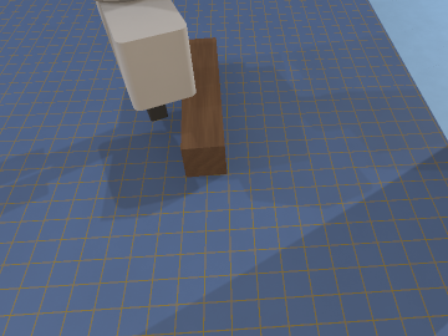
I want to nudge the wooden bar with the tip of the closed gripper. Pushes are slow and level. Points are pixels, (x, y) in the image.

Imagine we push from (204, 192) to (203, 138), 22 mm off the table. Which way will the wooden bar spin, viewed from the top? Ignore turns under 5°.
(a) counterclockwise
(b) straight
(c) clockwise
b
